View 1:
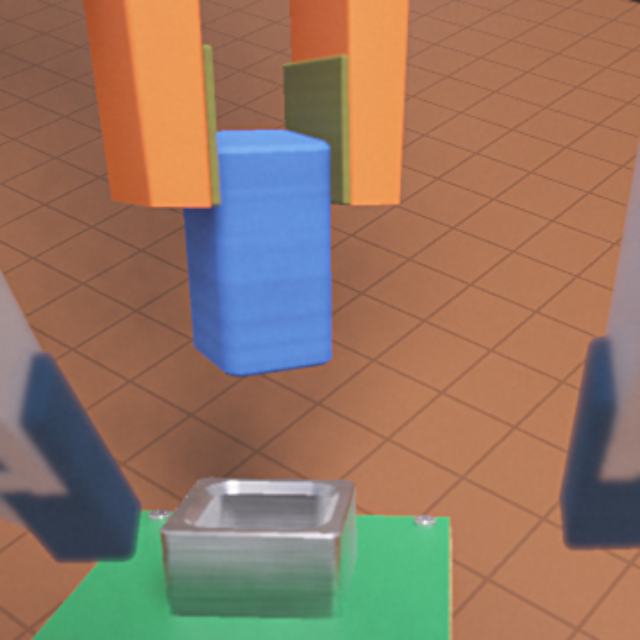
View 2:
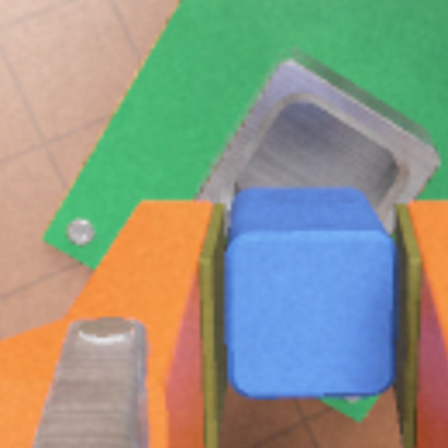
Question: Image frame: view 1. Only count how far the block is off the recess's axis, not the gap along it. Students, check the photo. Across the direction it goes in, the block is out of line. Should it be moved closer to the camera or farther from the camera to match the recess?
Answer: Closer

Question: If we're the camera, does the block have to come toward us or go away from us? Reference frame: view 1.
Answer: toward us

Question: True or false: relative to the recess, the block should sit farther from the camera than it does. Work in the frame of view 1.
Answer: False

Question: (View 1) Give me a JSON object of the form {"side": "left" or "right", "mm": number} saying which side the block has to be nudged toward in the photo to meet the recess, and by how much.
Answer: {"side": "left", "mm": 1}

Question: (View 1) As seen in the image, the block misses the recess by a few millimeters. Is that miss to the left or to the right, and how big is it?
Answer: To the right, 1 mm

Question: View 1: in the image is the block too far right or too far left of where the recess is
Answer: too far right

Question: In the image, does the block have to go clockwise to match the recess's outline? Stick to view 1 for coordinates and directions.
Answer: Yes.

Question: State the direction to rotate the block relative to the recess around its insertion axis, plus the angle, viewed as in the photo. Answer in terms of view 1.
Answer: clockwise, 32°

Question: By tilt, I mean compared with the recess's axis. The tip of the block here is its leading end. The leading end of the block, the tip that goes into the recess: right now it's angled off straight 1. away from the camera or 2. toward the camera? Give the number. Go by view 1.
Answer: 1
